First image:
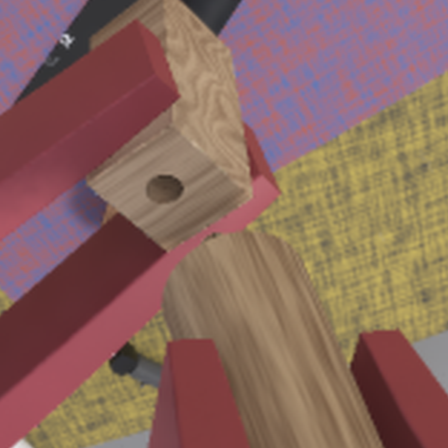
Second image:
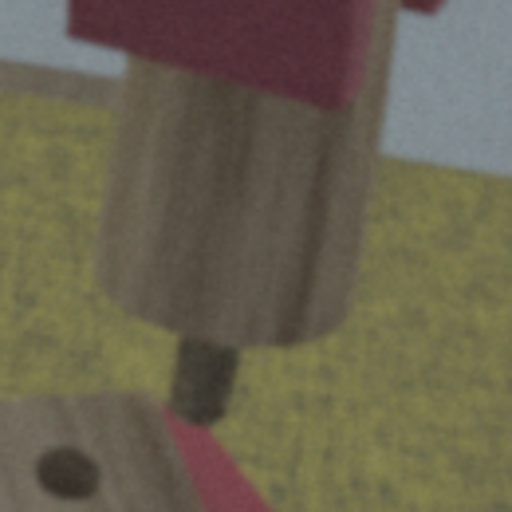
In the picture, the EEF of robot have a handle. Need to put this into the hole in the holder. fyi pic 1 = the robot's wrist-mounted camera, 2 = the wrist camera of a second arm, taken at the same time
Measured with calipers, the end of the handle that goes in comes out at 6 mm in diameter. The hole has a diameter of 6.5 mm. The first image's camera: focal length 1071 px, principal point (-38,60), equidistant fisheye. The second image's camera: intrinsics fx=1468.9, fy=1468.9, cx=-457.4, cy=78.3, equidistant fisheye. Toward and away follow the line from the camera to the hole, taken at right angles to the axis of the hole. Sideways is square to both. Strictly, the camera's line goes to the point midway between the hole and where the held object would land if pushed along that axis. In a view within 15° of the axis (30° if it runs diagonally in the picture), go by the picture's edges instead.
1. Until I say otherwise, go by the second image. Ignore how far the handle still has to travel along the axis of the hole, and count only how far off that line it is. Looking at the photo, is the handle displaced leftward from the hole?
No
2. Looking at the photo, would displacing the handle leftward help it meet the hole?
Yes
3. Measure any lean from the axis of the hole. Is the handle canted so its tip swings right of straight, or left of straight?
Right
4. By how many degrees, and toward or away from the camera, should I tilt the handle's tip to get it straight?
10.5 degrees, away from the camera.
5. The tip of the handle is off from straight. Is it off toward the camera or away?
toward
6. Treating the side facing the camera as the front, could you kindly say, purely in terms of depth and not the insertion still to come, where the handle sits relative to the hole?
Behind it
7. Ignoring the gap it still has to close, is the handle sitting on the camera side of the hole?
No
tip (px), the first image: (215,246)
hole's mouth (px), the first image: (164,189)
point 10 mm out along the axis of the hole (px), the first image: (166,229)
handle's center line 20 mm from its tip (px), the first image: (244,317)
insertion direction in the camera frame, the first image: [0.12, -0.56, 0.82]
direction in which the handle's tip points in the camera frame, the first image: [-0.03, -0.40, 0.92]
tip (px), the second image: (196,410)
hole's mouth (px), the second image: (68,474)
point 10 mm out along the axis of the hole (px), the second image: (95,398)
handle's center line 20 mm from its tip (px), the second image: (235,213)
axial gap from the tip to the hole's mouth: 5.8 mm
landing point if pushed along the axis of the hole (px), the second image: (178,452)
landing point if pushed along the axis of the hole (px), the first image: (213,223)
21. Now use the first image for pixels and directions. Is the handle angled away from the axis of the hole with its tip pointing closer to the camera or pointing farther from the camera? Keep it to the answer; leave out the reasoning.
farther
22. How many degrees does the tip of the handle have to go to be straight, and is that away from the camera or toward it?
8.8°, toward the camera
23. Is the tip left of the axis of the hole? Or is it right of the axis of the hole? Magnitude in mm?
8.0 mm right
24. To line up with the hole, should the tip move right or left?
left
